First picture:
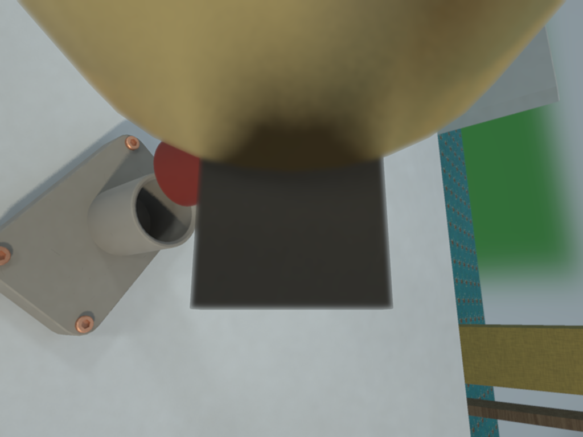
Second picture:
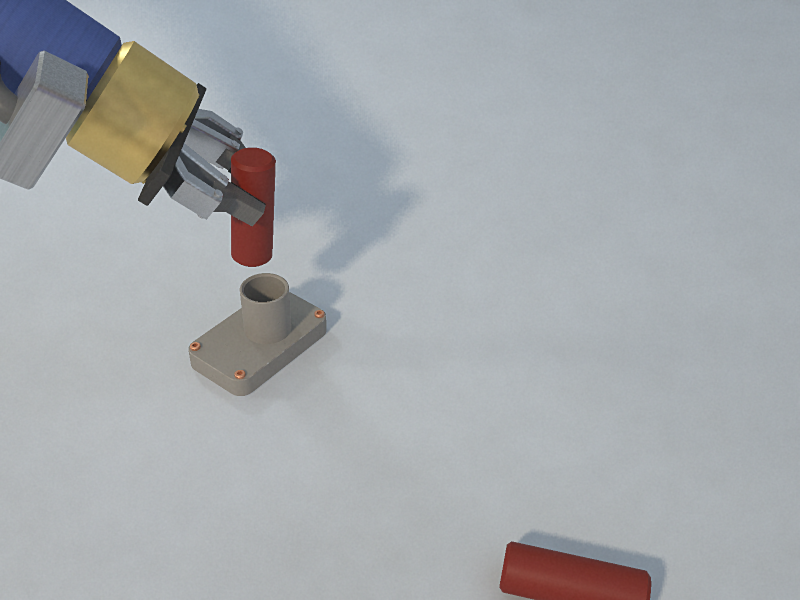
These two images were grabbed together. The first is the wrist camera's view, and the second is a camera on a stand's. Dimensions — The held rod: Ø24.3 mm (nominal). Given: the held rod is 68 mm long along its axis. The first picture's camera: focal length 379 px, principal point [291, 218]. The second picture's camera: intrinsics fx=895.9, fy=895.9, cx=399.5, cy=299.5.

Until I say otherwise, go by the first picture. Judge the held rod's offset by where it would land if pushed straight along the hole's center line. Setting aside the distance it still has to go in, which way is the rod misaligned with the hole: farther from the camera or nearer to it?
Nearer
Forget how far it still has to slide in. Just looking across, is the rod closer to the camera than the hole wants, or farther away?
closer
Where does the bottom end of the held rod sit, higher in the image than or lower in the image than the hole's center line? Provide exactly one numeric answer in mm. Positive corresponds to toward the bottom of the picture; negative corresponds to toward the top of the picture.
-11.3
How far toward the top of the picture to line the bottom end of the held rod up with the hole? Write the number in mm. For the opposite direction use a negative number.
-11.3
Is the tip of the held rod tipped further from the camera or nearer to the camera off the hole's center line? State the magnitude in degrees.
nearer, 5°
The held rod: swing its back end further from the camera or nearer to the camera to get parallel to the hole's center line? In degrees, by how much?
nearer, 5°
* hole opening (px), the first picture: [167, 209]
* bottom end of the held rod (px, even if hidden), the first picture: [179, 172]
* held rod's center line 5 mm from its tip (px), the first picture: [189, 169]
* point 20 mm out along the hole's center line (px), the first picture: [202, 200]
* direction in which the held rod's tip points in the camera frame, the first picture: [-0.84, 0.14, 0.52]
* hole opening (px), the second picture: [264, 287]
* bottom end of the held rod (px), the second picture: [251, 256]
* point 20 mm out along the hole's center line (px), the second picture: [261, 261]
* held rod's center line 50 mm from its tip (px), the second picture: [253, 185]
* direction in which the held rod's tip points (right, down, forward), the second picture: [-0.12, 0.76, 0.63]
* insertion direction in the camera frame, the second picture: [-0.03, 0.77, 0.64]
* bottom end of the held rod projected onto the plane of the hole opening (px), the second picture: [253, 278]
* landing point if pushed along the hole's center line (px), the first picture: [151, 182]
